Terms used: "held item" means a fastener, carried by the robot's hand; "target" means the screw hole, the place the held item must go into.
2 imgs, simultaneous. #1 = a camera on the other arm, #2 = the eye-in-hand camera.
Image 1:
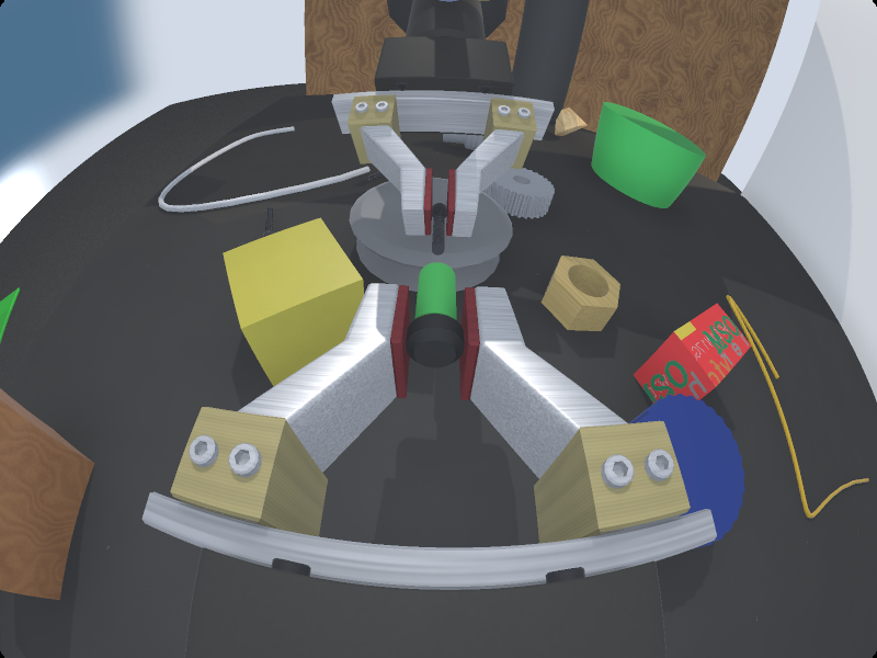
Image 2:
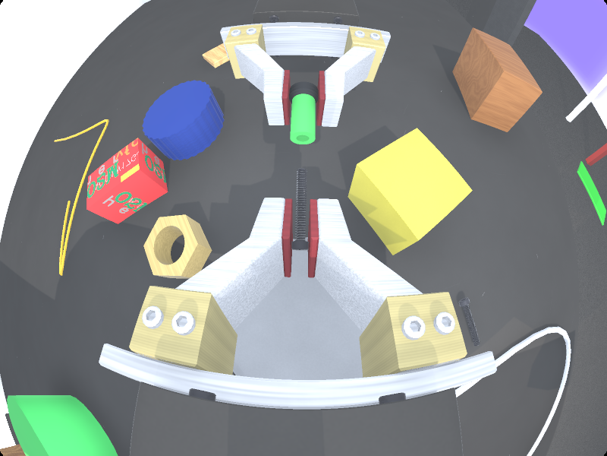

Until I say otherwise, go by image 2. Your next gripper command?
It's lined up and straight, so slide it straight in.
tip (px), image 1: (438, 250)
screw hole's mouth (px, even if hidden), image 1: (437, 277)
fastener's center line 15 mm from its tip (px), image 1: (438, 227)
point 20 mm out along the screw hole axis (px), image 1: (438, 240)
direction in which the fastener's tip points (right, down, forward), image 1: [-0.02, 0.71, -0.70]
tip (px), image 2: (301, 170)
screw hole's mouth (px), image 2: (302, 138)
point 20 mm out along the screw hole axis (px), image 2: (301, 184)
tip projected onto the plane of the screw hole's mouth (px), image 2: (302, 138)
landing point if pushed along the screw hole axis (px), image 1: (437, 277)
